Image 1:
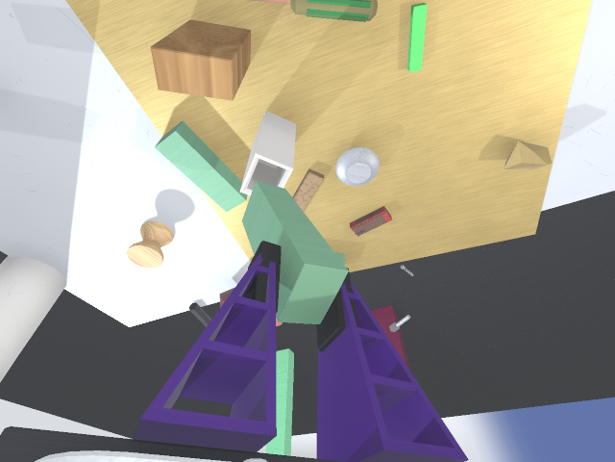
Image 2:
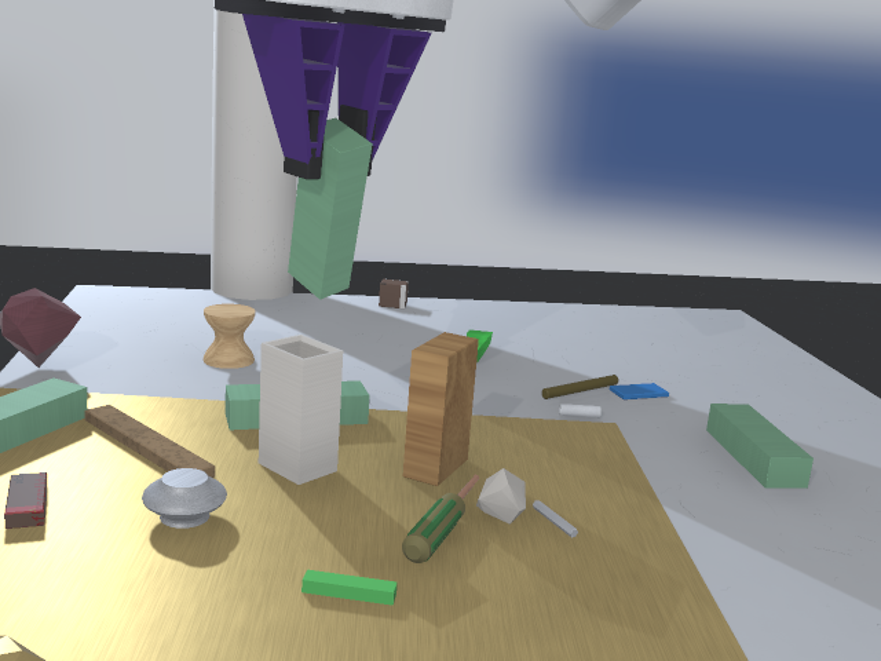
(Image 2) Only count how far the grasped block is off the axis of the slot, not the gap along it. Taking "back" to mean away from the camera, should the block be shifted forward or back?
back
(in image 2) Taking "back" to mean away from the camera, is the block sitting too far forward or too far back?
too far forward
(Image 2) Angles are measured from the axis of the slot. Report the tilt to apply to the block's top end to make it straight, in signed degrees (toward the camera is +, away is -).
-23°
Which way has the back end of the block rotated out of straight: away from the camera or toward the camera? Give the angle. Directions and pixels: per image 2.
Toward the camera, 23°
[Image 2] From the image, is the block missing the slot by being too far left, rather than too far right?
No
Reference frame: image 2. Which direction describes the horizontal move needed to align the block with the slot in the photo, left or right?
Left
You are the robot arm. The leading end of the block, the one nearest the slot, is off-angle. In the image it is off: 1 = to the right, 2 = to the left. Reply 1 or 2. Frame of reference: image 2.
2
